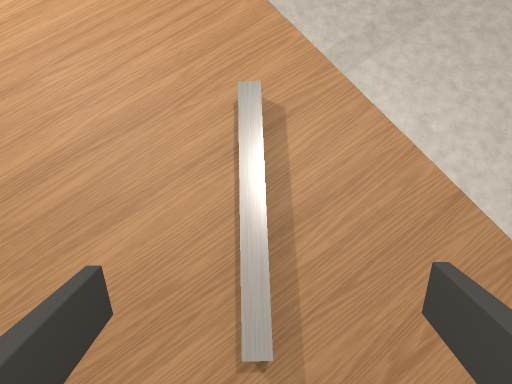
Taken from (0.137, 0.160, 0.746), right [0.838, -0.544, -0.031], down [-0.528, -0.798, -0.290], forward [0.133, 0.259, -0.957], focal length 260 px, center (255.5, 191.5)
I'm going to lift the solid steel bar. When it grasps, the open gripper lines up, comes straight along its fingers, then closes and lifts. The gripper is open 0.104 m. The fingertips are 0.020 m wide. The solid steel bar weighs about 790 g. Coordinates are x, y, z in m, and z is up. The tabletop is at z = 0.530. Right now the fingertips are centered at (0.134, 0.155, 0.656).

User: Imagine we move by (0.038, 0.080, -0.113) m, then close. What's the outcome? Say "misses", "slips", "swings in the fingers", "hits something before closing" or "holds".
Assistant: holds

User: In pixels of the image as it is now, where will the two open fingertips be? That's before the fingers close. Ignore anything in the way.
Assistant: (188, 170) and (312, 167)

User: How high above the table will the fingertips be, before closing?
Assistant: 0.013 m
